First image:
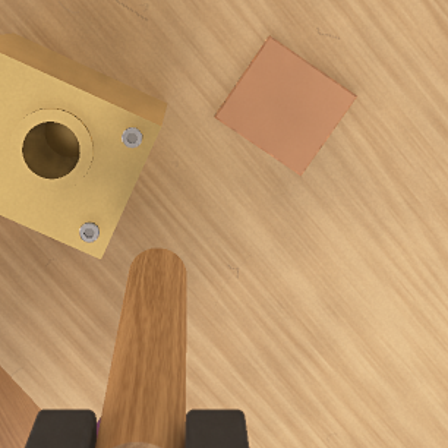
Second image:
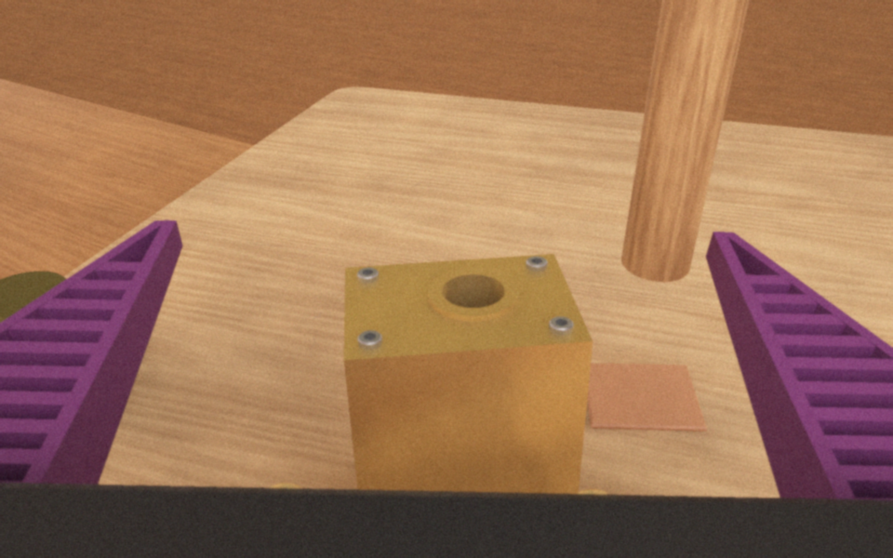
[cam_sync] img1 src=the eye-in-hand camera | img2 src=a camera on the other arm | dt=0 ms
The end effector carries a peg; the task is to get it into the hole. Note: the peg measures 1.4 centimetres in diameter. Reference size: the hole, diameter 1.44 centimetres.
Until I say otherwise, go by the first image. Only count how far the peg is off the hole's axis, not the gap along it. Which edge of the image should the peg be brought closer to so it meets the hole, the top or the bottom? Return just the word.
top

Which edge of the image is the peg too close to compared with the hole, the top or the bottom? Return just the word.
bottom

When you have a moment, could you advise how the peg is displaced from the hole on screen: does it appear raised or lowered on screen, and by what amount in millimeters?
Lowered, 28 mm

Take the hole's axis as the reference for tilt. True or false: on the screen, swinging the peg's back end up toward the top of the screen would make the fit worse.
False

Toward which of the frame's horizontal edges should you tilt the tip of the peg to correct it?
Toward the bottom edge

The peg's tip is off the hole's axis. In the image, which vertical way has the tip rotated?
Up

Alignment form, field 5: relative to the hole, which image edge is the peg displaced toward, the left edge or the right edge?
Right edge

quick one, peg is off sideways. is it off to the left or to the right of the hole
to the right
